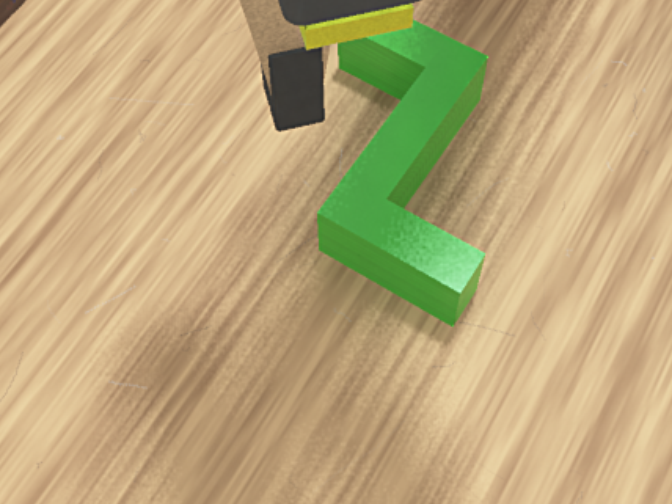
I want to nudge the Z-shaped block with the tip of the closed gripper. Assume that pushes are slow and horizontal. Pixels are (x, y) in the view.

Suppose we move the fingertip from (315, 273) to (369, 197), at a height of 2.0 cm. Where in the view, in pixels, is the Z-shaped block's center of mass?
(404, 151)

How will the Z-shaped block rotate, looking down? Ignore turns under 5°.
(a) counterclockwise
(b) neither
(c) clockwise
b
